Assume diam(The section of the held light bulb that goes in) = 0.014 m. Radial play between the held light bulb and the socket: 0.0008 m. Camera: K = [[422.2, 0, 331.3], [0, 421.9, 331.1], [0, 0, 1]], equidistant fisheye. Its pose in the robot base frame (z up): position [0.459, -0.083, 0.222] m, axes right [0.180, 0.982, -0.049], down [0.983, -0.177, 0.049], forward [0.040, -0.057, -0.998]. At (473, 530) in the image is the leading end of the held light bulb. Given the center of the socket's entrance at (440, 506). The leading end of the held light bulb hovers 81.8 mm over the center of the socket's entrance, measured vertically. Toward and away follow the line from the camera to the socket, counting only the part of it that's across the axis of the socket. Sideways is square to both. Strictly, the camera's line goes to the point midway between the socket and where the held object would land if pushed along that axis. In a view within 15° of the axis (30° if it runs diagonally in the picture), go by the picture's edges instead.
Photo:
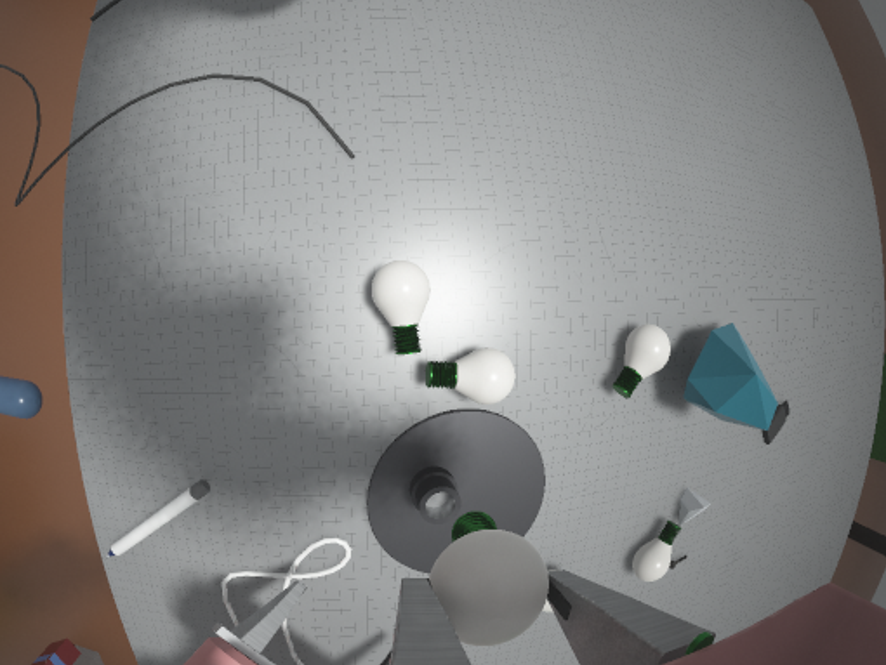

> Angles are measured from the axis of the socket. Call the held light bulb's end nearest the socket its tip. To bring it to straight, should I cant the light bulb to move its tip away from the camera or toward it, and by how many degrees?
Tip toward the camera, 5°
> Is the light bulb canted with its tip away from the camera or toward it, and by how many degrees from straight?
Tip away from the camera, 5°
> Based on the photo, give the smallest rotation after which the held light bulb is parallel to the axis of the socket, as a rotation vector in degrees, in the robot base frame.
[-8, 3, 0]
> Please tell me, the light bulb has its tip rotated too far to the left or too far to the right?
Too far to the right.
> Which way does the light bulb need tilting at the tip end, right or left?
Left
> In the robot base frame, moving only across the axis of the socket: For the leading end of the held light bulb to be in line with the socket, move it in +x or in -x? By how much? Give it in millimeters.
+x, 33.0 mm
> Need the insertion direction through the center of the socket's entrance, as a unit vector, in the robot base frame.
[0.00, 0.00, -1.00]
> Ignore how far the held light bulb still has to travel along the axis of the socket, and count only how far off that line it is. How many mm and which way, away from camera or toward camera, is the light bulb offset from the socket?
32.3 mm toward the camera.
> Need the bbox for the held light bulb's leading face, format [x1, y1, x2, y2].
[451, 510, 495, 548]
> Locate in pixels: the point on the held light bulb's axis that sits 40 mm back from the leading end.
(492, 609)
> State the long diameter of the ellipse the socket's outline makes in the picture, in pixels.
31 px
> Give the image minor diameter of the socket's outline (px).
26 px
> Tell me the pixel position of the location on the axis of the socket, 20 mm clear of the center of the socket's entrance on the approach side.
(448, 524)
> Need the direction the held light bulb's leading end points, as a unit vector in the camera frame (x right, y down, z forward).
[0.19, -0.02, 0.98]
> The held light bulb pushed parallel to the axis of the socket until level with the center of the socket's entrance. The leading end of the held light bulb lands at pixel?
(428, 447)
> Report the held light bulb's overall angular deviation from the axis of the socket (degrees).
8 degrees
